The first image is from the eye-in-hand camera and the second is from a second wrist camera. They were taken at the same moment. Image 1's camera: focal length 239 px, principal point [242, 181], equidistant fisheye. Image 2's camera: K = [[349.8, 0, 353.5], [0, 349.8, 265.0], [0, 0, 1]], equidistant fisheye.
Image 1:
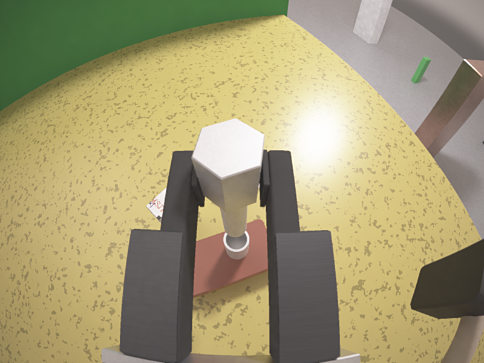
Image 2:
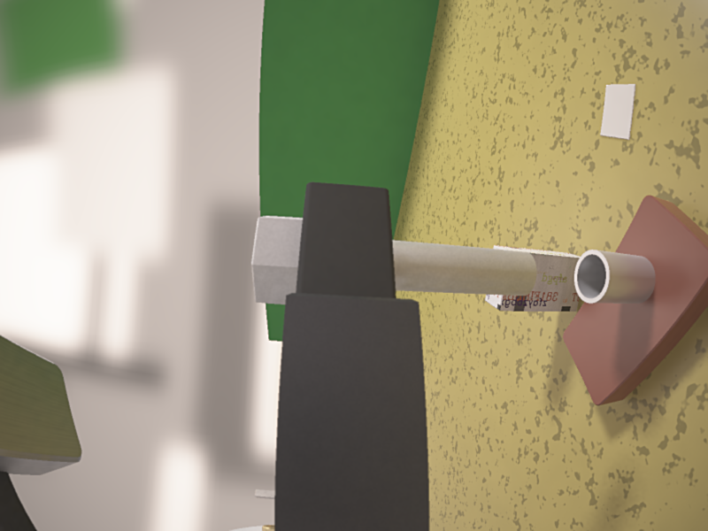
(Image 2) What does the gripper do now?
It's lined up and straight, so guide it straight in.
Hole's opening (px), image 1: [236, 239]
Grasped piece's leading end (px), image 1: [235, 226]
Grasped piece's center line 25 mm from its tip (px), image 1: [234, 212]
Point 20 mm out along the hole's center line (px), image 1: [235, 231]
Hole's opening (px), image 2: [591, 276]
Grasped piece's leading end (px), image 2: [524, 273]
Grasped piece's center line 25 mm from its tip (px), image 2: [461, 269]
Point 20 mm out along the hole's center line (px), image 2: [554, 273]
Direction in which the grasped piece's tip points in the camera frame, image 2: [0.99, 0.06, 0.11]
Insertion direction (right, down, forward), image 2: [0.99, 0.06, 0.11]
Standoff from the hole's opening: 35 mm
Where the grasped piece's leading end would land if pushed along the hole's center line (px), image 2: [591, 278]
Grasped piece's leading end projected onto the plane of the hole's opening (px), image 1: [236, 240]
